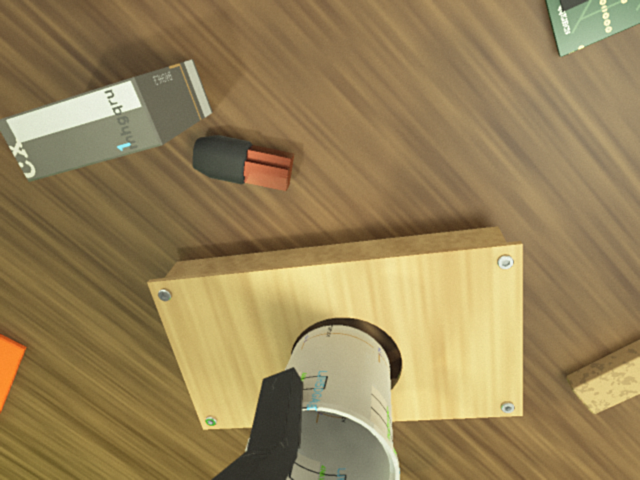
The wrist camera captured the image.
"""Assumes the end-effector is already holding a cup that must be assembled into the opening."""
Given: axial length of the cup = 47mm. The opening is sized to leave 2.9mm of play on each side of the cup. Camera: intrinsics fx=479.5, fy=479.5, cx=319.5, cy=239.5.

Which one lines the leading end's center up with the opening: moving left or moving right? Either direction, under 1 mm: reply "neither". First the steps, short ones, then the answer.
Leading end at (339, 368), opening at (345, 363)
Gap along the axis ≈ 4.6 mm
Pushed straight in, it lands at (340, 360)
Its miss has a component of 5.4 px left
Scale that way ≈ 2.65 px/mm
Offset = 5.4 / 2.65 = 2.0 mm
Answer: right

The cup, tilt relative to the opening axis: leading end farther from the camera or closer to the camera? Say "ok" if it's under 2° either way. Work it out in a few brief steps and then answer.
If it were straight, the cup would be seen about 41° from end-on
It's seen about 36° from end-on
Its back end leans 41 - 36 = 5° closer to the camera, so its leading end points farther from the camera
Answer: farther

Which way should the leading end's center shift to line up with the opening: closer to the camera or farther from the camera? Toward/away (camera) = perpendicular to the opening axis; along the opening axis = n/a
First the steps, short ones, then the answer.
Leading end at (339, 368), opening at (345, 363)
Gap along the axis ≈ 4.6 mm
Pushed straight in, it lands at (340, 360)
Its miss has a component of 2.6 px closer to the camera
Scale that way ≈ 2.06 px/mm
Offset = 2.6 / 2.06 = 1.3 mm
Answer: farther

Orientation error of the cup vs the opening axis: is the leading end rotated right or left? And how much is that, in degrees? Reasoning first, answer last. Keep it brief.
Leading end at (339, 368)
30 mm back along its center line: (328, 426)
If it were straight, that would be at (332, 433)
The difference has a component of 4.6 px left
At about 3.2 px/mm, that's 4.6 / 3.2 = 1.4 mm
Its back end leans asin(1.4 / 30) = 3° that way, so its leading end points right
Answer: 3° right
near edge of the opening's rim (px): (350, 317)
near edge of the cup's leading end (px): (344, 325)
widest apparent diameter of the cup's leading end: 100 px
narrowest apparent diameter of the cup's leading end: 82 px
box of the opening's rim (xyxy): [290, 317, 402, 405]
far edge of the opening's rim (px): (341, 404)
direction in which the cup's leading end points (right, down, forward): [0.15, -0.36, 0.92]
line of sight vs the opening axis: 41°
